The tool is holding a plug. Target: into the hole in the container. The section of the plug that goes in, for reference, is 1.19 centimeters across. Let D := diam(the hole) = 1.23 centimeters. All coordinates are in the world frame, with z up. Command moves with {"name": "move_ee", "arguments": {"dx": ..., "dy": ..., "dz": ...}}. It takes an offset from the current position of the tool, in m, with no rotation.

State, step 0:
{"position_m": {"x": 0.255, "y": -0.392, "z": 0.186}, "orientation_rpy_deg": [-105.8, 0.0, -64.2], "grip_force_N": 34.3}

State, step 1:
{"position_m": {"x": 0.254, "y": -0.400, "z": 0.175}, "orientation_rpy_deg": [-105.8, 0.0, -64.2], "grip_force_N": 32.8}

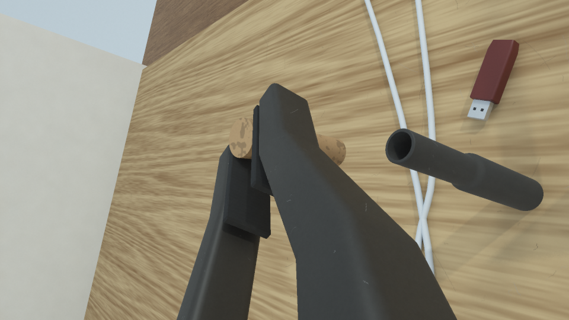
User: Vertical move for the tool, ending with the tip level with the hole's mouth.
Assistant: {"name": "move_ee", "arguments": {"dx": 0.000, "dy": 0.000, "dz": -0.028}}
